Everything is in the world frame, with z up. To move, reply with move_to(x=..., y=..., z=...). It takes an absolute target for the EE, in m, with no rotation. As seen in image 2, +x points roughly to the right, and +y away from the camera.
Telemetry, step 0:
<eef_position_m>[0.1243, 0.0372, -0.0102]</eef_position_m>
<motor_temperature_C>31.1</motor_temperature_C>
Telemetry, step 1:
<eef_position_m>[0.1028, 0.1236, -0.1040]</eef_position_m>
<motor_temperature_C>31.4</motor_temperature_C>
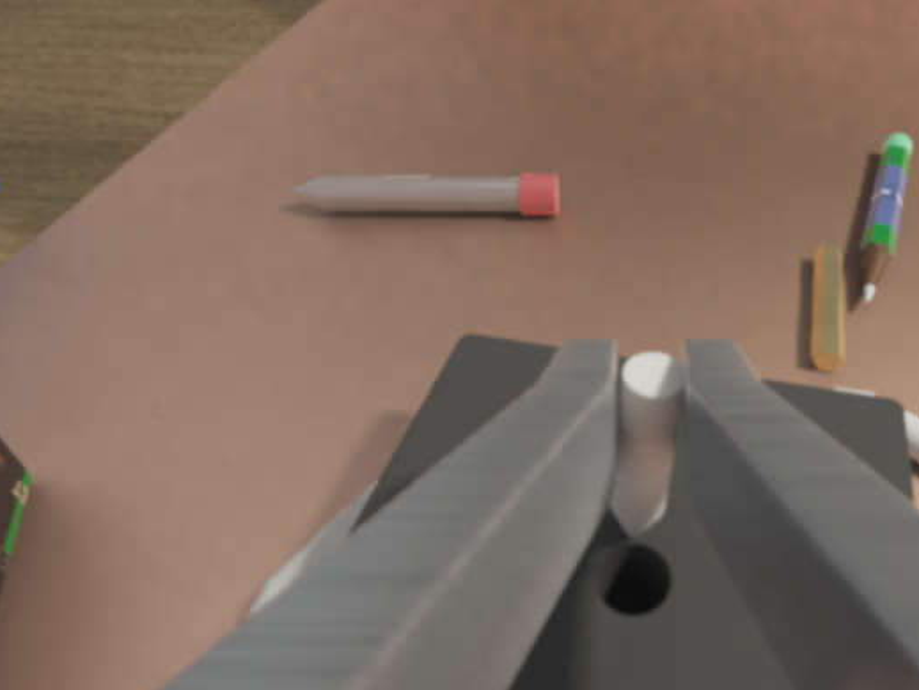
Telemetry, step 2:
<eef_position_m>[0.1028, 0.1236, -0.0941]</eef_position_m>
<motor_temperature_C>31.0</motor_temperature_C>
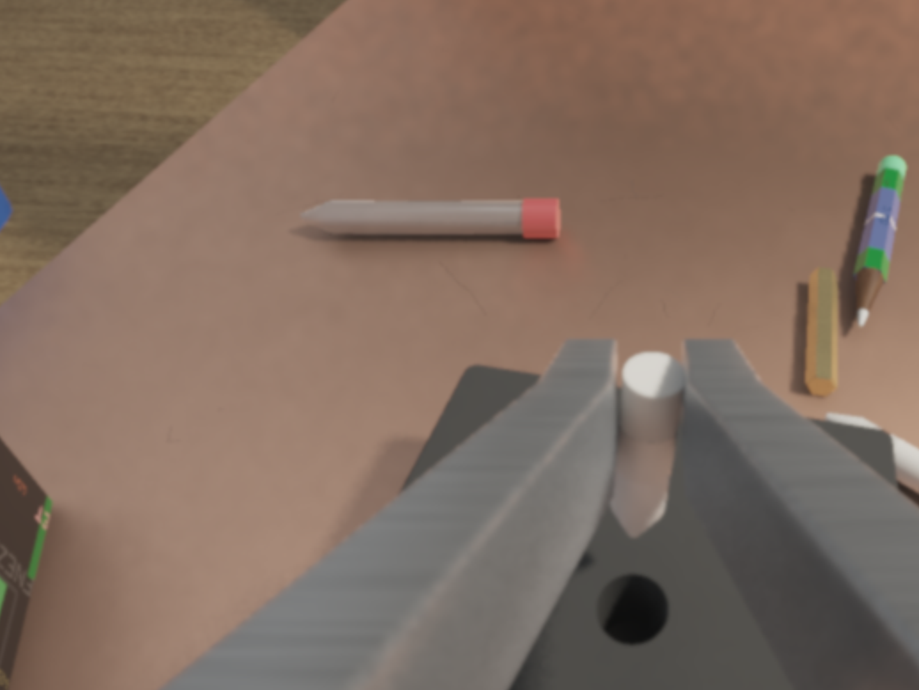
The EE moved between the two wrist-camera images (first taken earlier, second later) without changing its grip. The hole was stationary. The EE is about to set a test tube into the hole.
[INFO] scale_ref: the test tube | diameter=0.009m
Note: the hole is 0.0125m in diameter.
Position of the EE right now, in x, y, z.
[0.1028, 0.1236, -0.0941]
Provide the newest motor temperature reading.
31.0 C
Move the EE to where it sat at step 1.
move_to(x=0.1028, y=0.1236, z=-0.1040)
